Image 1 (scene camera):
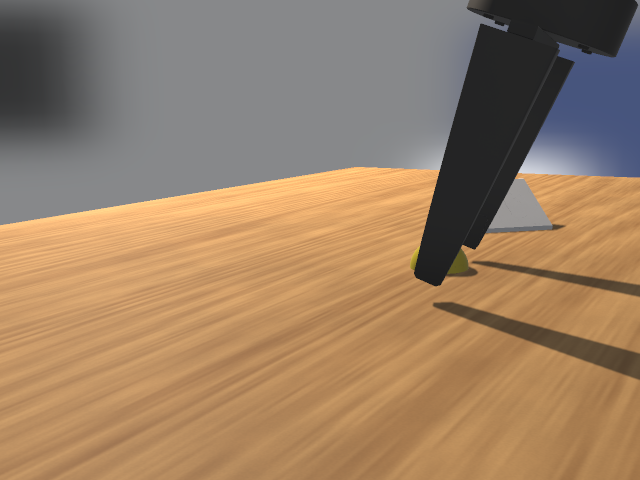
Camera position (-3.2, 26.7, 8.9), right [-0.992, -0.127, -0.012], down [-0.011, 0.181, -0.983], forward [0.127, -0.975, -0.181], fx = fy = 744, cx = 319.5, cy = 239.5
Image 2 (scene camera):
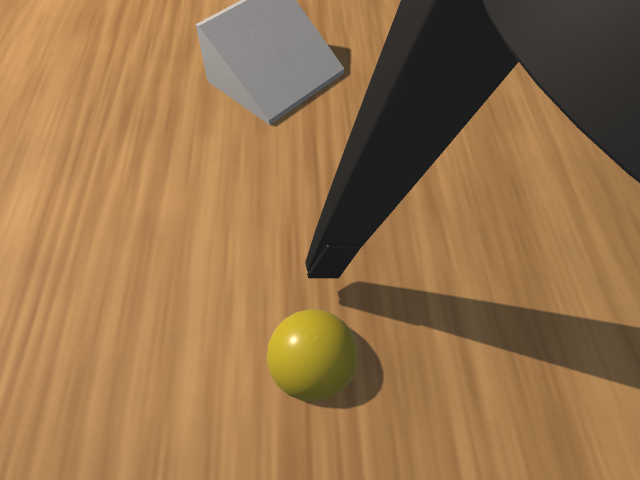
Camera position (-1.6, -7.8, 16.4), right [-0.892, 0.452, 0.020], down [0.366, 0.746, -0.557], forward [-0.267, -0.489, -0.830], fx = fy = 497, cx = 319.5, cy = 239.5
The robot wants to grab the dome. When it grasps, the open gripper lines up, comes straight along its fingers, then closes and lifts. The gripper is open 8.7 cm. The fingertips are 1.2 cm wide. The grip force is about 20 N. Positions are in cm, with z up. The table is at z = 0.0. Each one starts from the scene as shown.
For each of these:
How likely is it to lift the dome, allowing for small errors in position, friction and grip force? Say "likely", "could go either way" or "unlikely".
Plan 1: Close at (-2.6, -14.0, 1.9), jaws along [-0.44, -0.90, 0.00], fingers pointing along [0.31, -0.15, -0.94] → unlikely
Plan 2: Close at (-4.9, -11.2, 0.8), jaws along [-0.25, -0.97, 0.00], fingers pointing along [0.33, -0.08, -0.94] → unlikely
